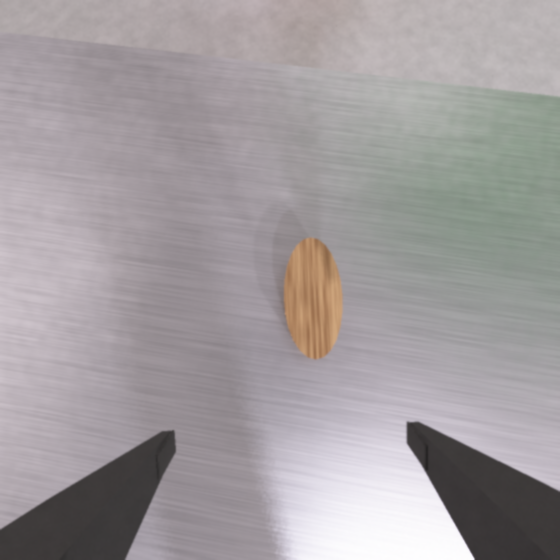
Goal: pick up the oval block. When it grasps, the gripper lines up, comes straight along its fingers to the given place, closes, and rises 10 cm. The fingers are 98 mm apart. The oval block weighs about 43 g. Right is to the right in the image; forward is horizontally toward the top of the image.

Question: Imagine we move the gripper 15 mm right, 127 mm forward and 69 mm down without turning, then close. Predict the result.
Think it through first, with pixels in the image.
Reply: Open fingertips: (242, 221) and (373, 215)
Their height above the table: 22 mm
Way in: clear.
Between the pads: nothing. They close 10 mm to the side of it.
Answer: The fingers miss it, and close on air.
